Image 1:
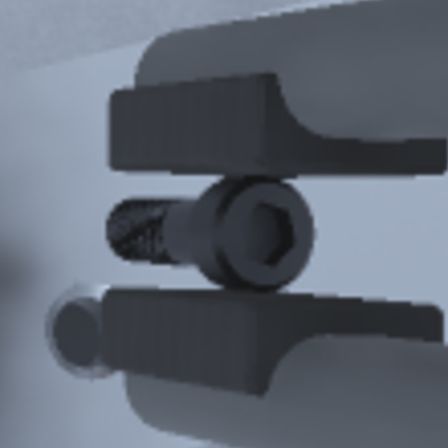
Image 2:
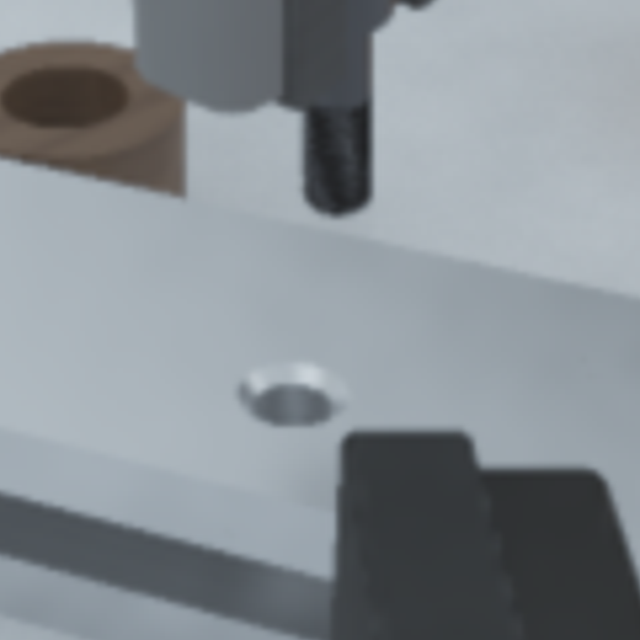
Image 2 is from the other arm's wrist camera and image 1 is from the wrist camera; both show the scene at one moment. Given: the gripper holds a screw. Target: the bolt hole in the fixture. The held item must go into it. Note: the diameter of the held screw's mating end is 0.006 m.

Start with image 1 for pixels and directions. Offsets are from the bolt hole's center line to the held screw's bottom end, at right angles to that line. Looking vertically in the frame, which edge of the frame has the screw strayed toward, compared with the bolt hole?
The top edge

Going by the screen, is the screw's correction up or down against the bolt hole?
The correction is down on the screen.

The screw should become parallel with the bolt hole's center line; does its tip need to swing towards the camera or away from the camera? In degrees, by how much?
1° away

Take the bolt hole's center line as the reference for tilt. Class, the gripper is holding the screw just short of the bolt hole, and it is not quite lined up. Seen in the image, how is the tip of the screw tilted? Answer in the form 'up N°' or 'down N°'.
up 10°

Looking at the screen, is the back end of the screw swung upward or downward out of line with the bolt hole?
downward
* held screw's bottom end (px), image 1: (133, 230)
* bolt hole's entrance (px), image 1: (91, 331)
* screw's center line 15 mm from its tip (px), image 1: (210, 232)
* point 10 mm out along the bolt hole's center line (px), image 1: (127, 320)
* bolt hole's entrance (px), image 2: (292, 395)
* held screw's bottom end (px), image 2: (337, 196)
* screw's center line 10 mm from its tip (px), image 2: (337, 103)
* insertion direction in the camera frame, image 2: [0.02, 0.85, 0.53]
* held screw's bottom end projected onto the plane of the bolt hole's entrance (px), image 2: (333, 349)
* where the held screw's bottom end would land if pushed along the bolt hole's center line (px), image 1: (76, 252)
